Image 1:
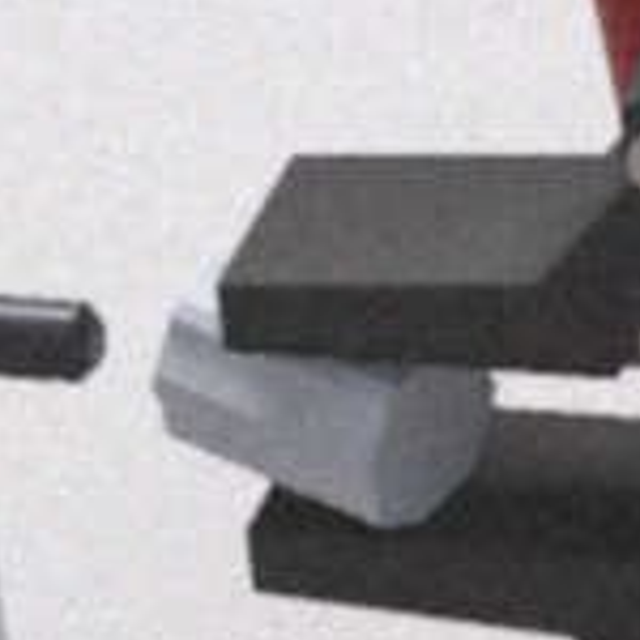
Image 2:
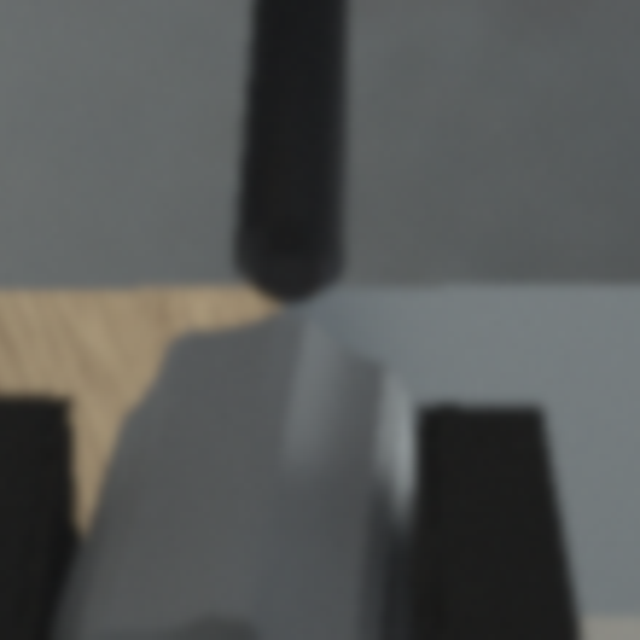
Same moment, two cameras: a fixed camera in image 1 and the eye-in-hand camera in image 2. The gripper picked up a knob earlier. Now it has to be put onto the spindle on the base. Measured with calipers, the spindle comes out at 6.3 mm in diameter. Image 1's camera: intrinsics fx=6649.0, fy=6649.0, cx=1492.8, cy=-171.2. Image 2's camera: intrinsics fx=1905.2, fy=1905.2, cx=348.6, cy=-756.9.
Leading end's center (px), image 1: (215, 341)
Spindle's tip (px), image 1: (98, 343)
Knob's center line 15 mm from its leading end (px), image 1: (375, 407)
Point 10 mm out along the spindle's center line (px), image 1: (226, 353)
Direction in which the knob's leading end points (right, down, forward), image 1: [-0.87, -0.30, 0.38]
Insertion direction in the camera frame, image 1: [-0.99, -0.06, 0.14]
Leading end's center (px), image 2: (273, 458)
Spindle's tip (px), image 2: (288, 280)
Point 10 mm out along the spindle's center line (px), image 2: (280, 462)
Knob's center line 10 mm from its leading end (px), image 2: (242, 608)
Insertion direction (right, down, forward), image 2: [0.01, -0.39, 0.92]
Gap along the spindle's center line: 8.4 mm
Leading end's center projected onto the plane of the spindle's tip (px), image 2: (280, 306)
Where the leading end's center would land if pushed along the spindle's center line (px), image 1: (108, 333)
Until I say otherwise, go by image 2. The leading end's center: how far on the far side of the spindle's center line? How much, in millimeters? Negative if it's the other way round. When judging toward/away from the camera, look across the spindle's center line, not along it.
+2.0
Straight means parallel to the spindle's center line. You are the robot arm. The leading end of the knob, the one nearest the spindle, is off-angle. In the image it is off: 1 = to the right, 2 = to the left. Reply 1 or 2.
1
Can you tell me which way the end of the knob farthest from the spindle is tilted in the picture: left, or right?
Left
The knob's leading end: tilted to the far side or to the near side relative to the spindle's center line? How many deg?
20 deg to the far side
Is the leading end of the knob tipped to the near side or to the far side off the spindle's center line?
Far side
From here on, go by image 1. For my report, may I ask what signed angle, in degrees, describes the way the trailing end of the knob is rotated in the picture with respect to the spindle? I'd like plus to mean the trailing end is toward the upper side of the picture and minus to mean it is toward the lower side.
-16°
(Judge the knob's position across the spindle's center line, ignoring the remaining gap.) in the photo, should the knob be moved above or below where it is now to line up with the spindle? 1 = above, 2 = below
2
